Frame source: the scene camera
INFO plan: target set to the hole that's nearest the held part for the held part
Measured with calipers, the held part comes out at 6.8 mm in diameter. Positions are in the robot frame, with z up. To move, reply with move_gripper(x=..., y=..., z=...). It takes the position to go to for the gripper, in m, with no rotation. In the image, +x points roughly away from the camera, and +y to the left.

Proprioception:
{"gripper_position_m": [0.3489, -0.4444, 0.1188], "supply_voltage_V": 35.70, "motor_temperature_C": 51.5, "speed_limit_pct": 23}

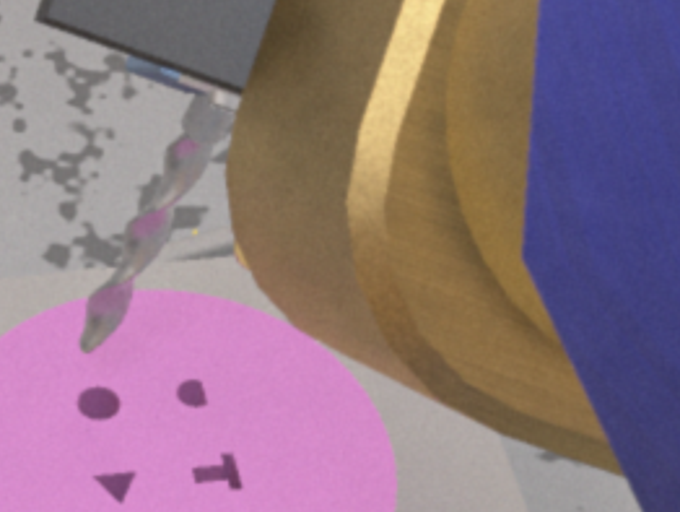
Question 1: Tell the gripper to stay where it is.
move_gripper(x=0.3489, y=-0.4444, z=0.1188)
